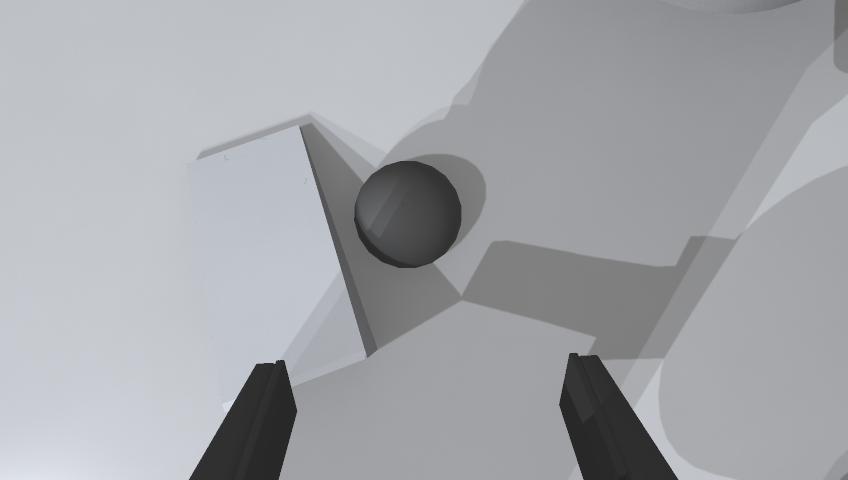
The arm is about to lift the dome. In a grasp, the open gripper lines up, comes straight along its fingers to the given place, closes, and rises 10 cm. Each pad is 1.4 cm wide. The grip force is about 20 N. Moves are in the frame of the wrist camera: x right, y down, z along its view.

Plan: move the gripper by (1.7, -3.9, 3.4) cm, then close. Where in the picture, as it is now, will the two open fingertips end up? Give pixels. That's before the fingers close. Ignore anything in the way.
(392, 199) and (587, 194)

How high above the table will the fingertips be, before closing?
1.4 cm

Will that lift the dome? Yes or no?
No

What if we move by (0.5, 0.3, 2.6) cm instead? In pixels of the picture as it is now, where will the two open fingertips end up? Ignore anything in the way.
(343, 363) and (551, 358)

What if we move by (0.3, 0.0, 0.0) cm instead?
(308, 385) and (580, 379)

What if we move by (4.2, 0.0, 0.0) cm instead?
(510, 385) and (782, 379)

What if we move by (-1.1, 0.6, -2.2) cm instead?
(170, 479) and (534, 470)

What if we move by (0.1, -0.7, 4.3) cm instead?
(339, 311) and (519, 306)

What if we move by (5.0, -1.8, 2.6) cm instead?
(521, 279) and (730, 274)
